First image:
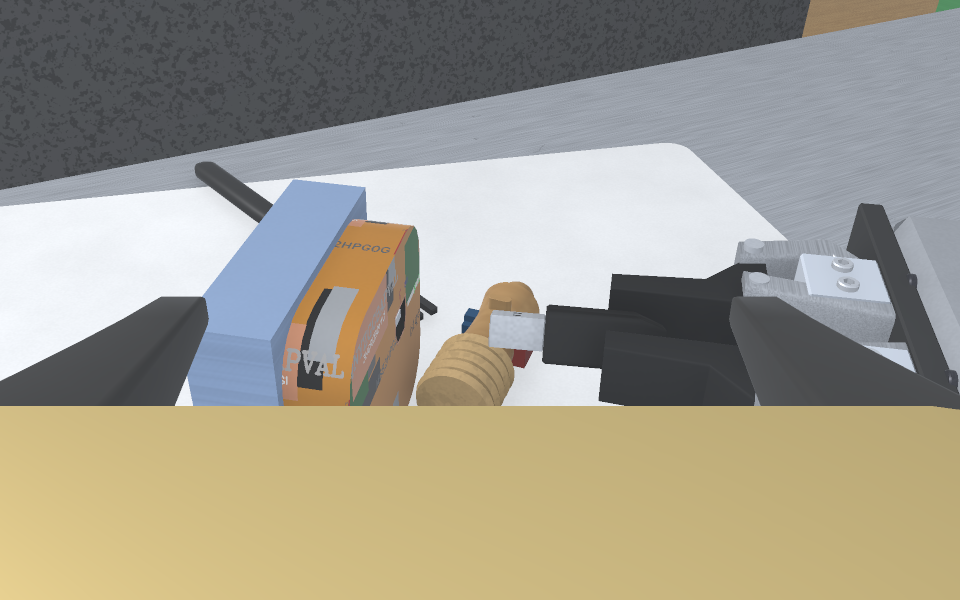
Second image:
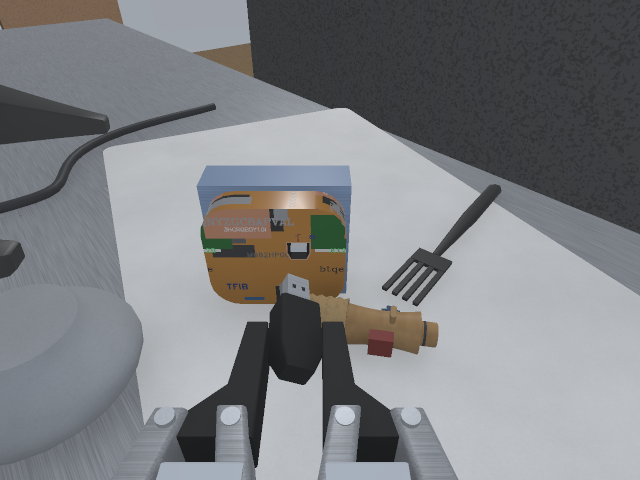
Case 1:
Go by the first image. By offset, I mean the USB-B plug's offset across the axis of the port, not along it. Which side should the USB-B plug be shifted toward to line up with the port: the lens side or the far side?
the far side
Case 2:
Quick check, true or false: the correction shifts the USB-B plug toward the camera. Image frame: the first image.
False
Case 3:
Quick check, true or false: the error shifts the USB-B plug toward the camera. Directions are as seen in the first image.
True
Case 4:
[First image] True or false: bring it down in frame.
True
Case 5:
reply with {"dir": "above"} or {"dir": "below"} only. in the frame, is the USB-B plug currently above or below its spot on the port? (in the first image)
{"dir": "above"}
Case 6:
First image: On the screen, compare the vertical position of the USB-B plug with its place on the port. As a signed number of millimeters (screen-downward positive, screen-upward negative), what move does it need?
+1.0 mm
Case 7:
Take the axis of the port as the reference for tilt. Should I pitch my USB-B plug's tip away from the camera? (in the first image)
Yes.
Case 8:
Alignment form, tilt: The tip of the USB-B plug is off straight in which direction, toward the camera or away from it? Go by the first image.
The tip is off straight by 3° toward the camera.
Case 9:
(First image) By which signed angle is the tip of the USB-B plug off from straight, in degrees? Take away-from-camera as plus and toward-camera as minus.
-3°
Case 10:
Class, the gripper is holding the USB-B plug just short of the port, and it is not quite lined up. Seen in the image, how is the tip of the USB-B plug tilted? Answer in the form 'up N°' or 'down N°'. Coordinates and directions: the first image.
down 2°
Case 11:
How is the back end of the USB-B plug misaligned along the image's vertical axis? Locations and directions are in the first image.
Tilted up
